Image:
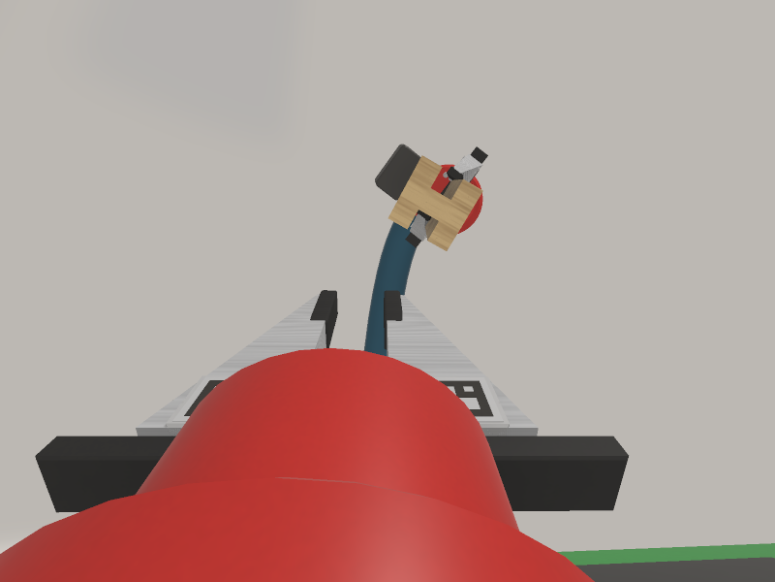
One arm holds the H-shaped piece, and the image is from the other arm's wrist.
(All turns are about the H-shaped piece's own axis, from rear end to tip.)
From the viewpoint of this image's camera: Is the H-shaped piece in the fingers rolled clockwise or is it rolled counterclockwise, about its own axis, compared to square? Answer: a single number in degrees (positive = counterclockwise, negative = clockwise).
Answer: 8

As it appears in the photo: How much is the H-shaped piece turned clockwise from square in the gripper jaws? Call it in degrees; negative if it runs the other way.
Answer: -8
